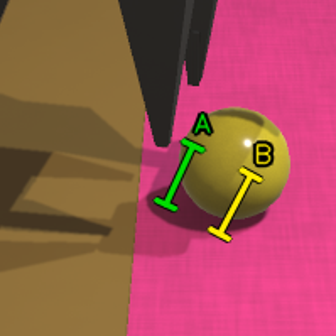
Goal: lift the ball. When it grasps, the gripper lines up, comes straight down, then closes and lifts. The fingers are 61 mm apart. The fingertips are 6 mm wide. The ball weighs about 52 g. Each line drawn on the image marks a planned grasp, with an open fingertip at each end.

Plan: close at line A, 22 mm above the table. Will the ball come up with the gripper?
No
